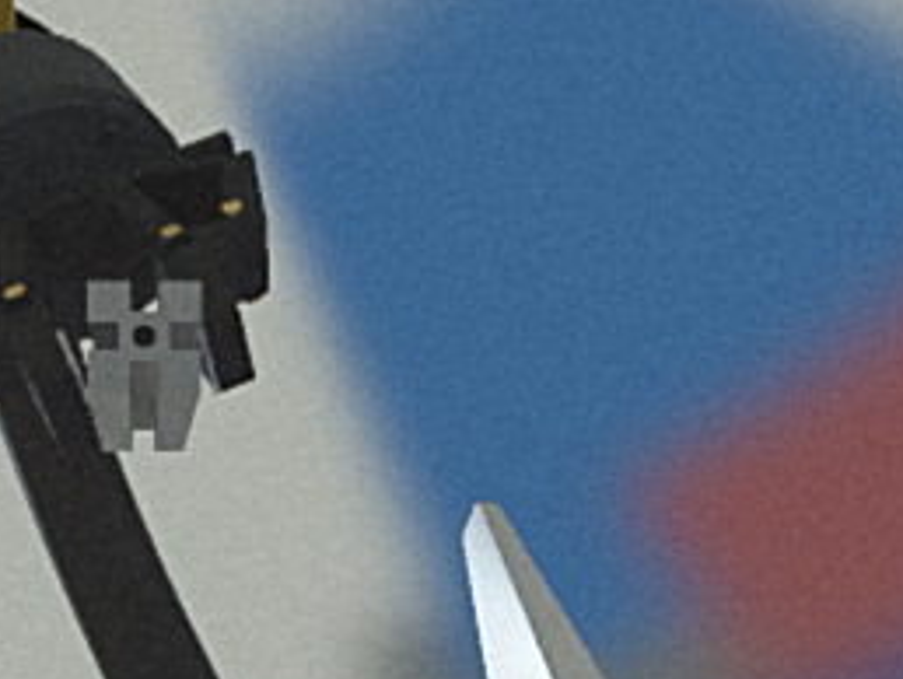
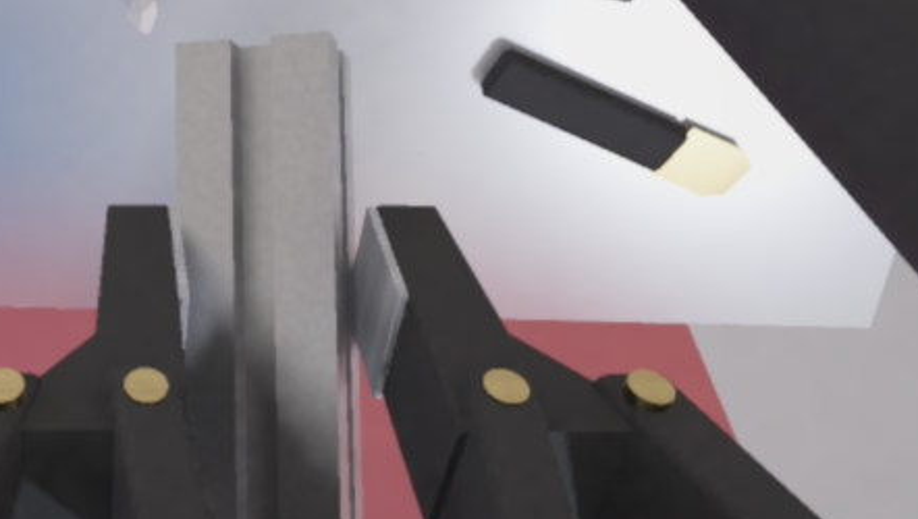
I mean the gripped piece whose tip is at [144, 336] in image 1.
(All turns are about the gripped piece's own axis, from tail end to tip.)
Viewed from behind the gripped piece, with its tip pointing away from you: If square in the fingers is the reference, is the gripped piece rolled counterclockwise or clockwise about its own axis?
Counterclockwise
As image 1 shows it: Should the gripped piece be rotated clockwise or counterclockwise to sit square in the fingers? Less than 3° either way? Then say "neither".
Counterclockwise
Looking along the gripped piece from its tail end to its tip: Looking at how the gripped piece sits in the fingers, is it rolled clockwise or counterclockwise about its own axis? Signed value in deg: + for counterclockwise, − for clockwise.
22.4
